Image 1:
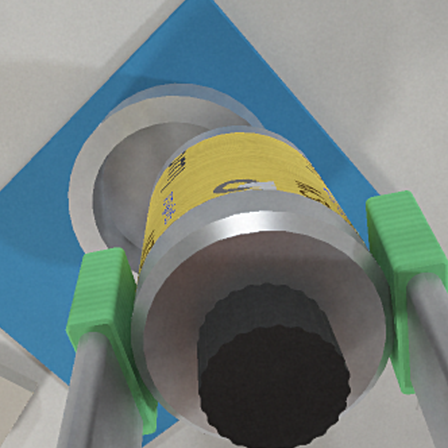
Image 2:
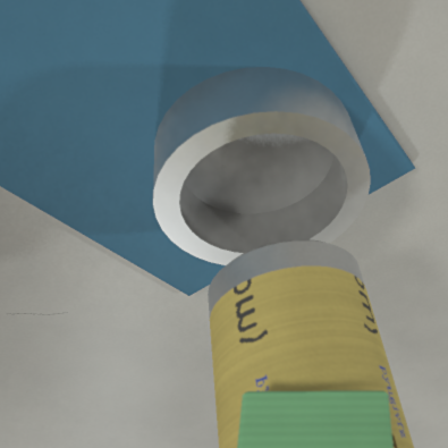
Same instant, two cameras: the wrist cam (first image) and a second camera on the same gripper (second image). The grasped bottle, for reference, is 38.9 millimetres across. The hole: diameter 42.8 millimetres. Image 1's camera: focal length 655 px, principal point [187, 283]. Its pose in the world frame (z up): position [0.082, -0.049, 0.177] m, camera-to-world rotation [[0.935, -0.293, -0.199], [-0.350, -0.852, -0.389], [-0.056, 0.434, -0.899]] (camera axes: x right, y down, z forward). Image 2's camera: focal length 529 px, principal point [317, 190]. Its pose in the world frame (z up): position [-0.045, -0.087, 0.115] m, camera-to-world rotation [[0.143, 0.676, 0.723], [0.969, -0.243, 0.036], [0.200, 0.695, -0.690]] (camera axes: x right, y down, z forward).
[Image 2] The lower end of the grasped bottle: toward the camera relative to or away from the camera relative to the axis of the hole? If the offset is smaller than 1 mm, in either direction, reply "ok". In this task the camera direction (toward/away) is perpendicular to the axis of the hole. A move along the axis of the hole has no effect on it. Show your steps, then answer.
Image 2: leading end at [284, 280], hole at [266, 199]
Image 1: leading end at [235, 209], hole at [176, 207]
Let g be the gap along the axis, d the offset away from image 2's camera, and s the offset to the right in image 2
s ≈ 0.8 mm
In image 2 it looks 21.2 mm out along the axis: 0.72 g + 0.69 d = 21.2
In image 1 it looks 13.2 mm across the axis (right is positive): 0.89 d - 0.46 s = 13.2
Solving: g = 14.8 mm, d = 15.2 mm
=> Away
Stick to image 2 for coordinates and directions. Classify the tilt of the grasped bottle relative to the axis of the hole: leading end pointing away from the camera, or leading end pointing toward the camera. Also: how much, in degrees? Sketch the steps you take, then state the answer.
If it were straight, the grasped bottle would be seen about 55° from end-on
It's seen about 58° from end-on
Its back end leans 58 - 55 = 3° away from the camera, so its leading end points toward the camera
=> Toward, 3 deg
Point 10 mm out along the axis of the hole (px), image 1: [173, 221]
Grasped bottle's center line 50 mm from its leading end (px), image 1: [257, 311]
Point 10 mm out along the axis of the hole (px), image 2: [271, 229]
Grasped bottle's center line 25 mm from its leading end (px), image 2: [302, 374]
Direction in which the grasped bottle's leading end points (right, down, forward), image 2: [-0.20, -0.74, 0.65]
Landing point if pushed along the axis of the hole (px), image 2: [276, 237]
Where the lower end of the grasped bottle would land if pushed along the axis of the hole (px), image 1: [235, 189]
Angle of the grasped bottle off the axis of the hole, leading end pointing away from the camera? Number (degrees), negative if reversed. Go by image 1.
1
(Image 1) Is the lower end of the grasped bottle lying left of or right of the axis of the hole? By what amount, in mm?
Right, 14.1 mm
